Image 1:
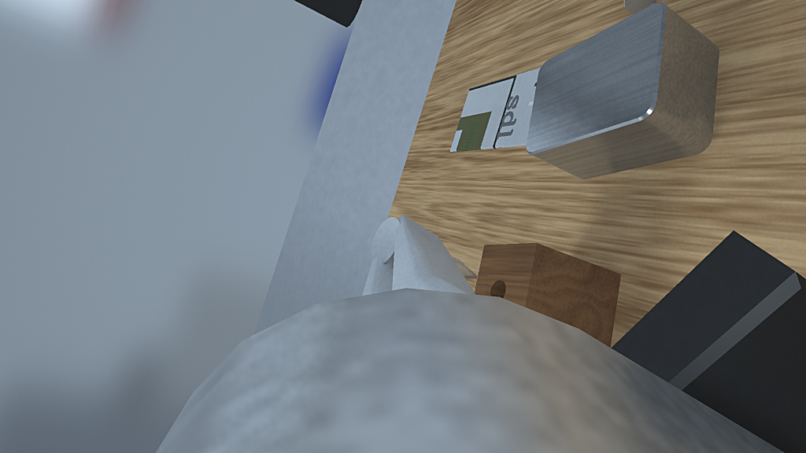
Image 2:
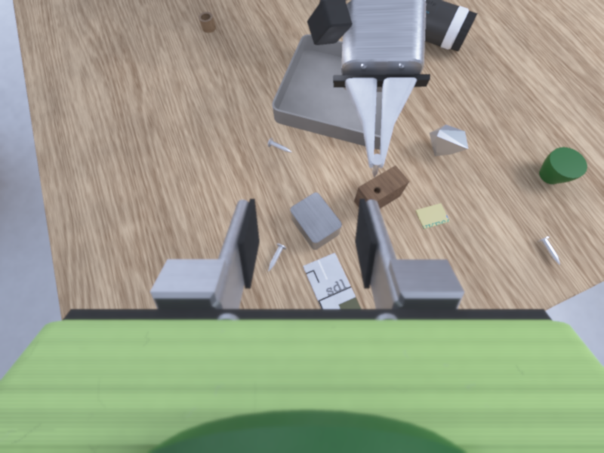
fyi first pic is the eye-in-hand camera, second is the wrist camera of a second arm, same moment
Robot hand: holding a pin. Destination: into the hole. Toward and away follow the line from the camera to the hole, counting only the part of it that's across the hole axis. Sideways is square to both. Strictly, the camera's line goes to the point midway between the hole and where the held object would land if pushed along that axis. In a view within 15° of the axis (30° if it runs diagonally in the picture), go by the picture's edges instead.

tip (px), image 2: [374, 177]
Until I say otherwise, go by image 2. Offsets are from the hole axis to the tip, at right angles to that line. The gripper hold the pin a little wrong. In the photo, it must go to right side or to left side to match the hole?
Right side
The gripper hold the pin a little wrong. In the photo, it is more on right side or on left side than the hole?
Left side
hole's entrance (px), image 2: [377, 190]
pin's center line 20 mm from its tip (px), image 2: [376, 166]
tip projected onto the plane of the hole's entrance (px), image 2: [371, 183]
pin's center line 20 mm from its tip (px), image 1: [420, 254]
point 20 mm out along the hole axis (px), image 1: [442, 275]
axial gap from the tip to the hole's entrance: 15.0 mm
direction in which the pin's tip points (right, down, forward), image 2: [0.10, 0.40, 0.91]
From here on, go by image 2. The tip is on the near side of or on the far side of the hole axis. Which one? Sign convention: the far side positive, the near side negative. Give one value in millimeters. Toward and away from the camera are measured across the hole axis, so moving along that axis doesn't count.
+4.4
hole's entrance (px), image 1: [495, 290]
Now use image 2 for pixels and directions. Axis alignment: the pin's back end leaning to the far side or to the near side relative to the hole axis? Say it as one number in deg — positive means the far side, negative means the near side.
+0.5
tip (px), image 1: [476, 277]
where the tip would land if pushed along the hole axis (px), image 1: [517, 289]
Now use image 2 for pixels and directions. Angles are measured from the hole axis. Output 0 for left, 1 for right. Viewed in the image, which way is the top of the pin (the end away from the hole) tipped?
0
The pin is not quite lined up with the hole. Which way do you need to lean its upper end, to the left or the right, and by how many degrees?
To the right, 6.2°
